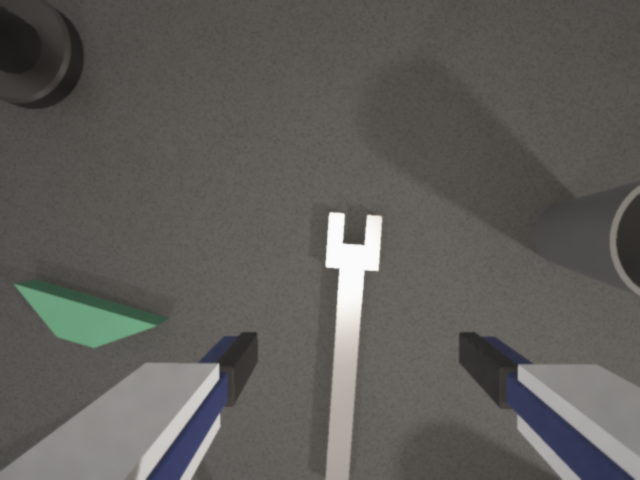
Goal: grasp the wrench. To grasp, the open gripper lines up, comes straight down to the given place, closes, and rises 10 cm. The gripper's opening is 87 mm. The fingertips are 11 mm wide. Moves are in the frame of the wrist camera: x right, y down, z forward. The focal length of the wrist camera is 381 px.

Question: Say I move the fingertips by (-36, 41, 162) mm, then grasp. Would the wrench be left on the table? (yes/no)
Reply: yes

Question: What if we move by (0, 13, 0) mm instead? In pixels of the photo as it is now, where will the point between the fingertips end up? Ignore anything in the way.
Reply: (357, 377)

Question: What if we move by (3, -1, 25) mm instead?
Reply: (359, 330)

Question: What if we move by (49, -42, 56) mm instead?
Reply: (431, 248)

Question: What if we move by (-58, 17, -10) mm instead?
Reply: (219, 396)
